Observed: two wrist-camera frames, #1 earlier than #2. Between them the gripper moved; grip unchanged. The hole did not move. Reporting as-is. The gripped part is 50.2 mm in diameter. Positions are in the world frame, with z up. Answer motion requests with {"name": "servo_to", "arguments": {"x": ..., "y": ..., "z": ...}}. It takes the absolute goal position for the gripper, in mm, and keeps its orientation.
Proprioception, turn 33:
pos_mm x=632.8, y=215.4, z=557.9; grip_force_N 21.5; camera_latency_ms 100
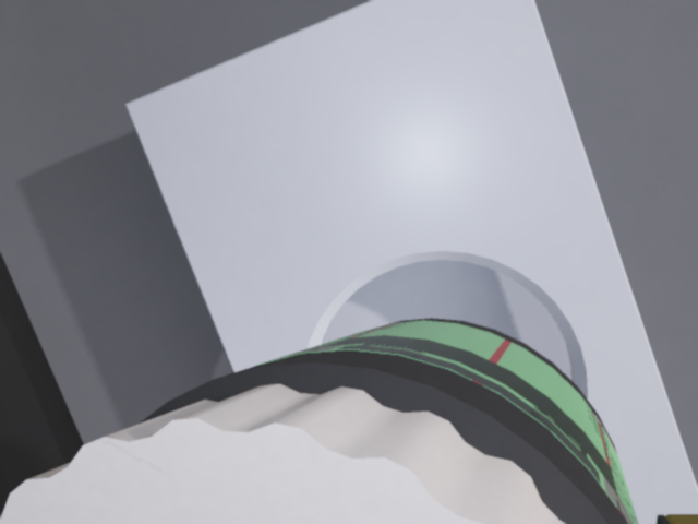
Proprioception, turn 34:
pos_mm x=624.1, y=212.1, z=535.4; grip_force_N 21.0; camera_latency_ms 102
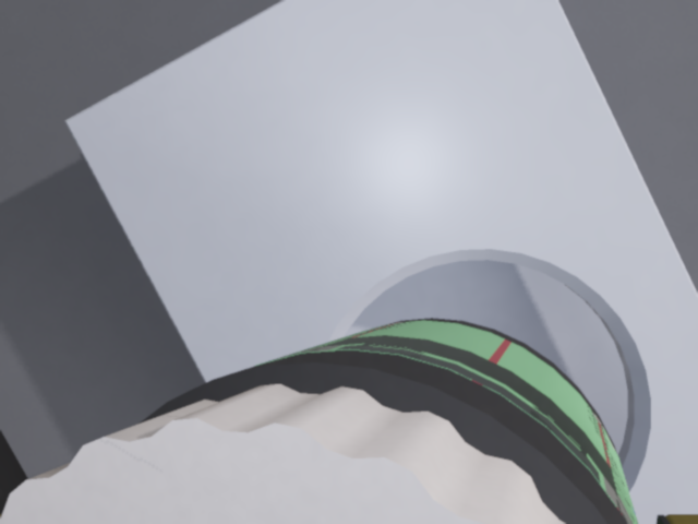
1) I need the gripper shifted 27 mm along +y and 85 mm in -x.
{"name": "servo_to", "arguments": {"x": 539.1, "y": 239.1, "z": 535.4}}
